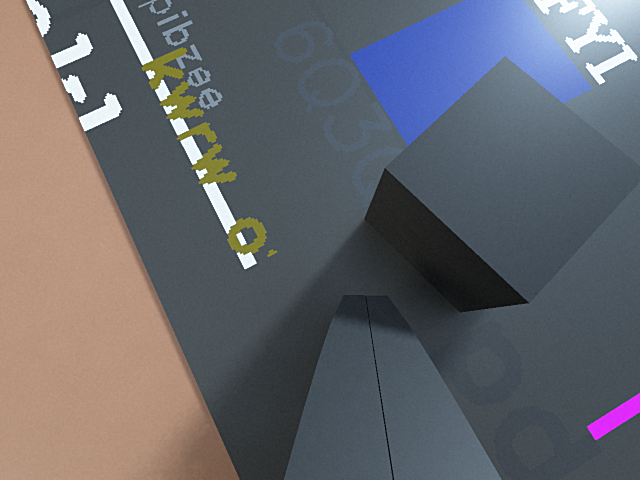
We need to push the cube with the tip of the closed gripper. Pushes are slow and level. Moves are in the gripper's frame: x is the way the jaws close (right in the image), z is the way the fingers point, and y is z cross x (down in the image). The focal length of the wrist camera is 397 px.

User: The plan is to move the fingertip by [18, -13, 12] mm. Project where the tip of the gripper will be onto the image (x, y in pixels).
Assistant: [436, 240]

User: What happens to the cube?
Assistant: It slides along with almost no turn.
